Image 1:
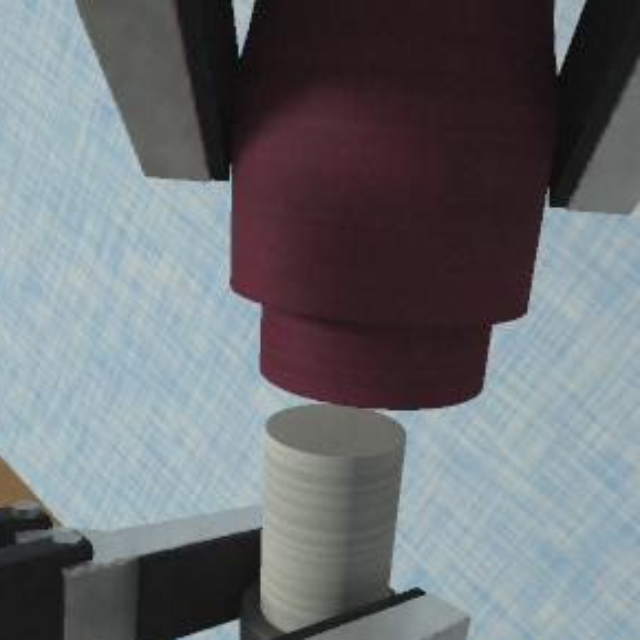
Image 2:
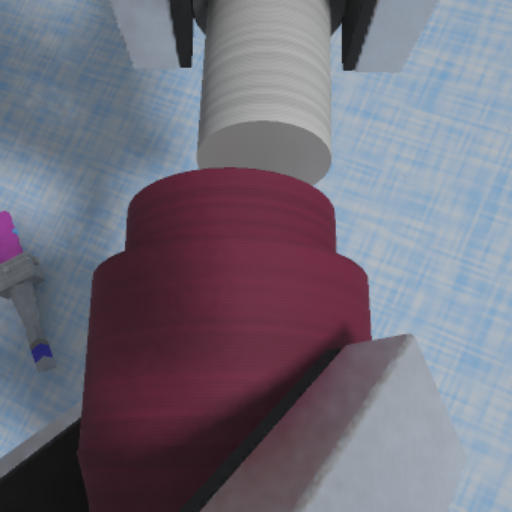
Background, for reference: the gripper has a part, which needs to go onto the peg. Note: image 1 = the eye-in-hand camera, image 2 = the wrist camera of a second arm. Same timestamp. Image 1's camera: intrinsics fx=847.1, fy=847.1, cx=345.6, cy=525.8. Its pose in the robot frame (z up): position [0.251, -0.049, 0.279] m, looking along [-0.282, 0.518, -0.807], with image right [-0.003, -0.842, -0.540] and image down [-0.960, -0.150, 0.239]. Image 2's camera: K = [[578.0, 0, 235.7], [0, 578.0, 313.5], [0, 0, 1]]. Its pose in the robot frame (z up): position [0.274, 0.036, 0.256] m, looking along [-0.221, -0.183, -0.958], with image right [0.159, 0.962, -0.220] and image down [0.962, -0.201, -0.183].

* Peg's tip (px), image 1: (336, 428)
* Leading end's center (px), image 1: (371, 376)
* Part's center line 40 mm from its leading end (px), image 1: (397, 88)
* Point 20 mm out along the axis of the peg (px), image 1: (344, 306)
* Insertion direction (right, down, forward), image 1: [-0.07, 0.88, 0.47]
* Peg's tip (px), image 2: (263, 162)
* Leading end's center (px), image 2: (231, 219)
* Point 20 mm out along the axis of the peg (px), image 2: (260, 270)
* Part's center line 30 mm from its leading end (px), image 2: (229, 395)
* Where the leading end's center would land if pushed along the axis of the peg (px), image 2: (233, 167)
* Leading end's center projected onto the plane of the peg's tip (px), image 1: (365, 436)

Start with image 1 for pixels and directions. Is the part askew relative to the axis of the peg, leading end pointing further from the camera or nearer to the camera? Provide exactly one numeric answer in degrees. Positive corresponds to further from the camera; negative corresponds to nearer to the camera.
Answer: -3

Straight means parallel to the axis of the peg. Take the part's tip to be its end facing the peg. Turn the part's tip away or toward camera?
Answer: away

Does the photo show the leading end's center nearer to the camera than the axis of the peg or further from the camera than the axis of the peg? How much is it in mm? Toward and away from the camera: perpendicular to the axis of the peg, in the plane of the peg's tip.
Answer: Nearer, 2.3 mm

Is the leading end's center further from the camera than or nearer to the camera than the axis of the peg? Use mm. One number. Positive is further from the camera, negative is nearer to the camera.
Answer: -2.3
